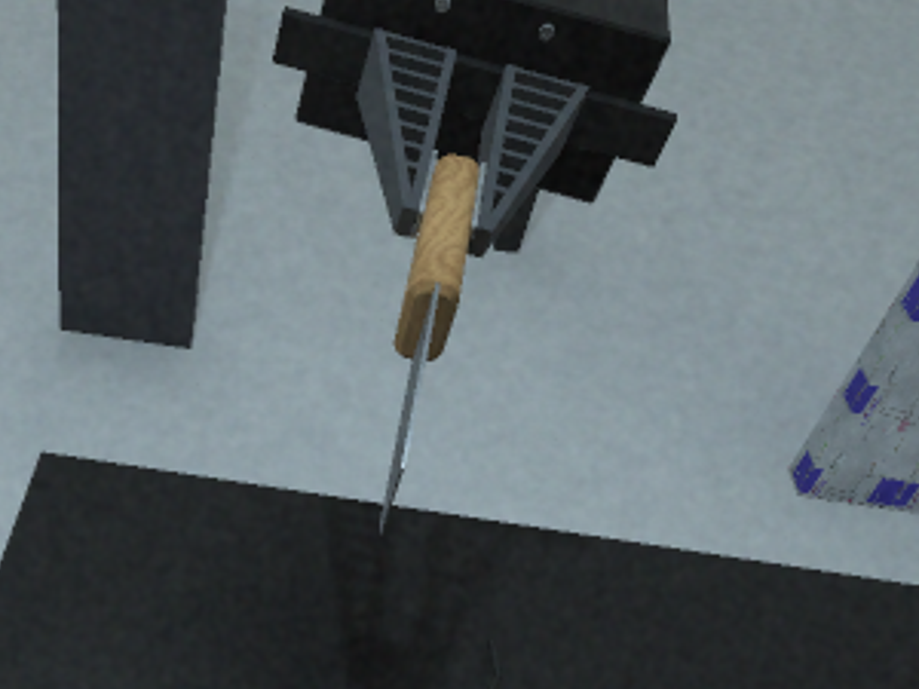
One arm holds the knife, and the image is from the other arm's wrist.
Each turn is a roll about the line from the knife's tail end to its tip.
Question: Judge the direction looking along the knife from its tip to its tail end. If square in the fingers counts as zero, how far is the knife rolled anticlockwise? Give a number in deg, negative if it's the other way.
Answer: 4.2
